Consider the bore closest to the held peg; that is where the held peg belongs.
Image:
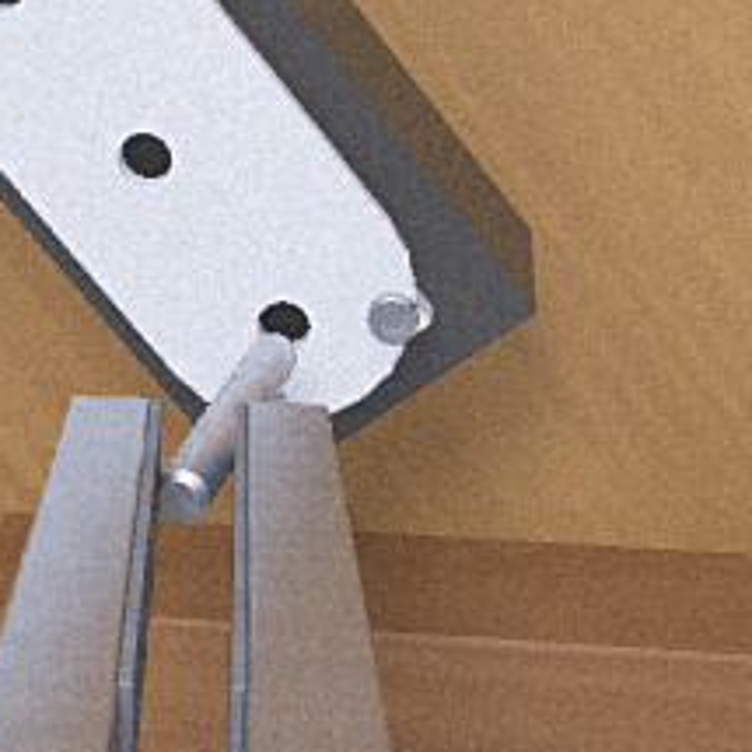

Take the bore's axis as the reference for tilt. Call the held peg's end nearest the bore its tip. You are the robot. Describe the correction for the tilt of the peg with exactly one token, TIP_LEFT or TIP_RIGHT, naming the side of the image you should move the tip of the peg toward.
TIP_LEFT
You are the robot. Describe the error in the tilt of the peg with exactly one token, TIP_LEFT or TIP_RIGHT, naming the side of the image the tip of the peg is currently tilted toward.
TIP_RIGHT
